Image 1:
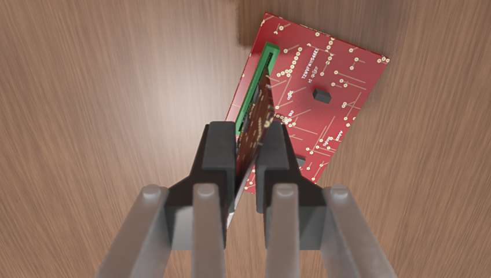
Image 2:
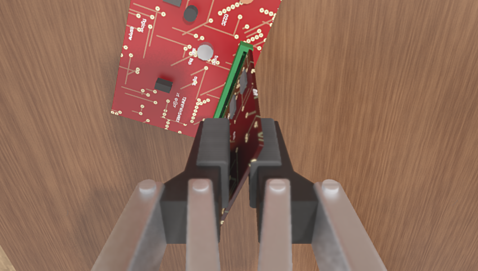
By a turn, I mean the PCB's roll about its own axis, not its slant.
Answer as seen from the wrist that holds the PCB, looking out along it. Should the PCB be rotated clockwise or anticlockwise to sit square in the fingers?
anticlockwise
